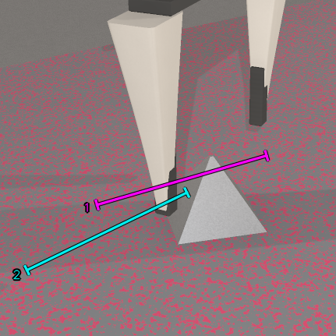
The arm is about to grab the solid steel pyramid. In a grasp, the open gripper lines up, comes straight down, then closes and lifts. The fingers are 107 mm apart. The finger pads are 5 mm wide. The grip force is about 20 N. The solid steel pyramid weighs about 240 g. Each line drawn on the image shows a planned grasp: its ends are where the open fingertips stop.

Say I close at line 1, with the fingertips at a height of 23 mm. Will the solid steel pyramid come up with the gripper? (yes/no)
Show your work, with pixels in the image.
Open fingertips: [97, 204] and [266, 155]
Way in: clear.
The fingers overlap it by 9 mm from their tips.
They meet a corner or a slope.
That's too steep for friction to hold.
Answer: no
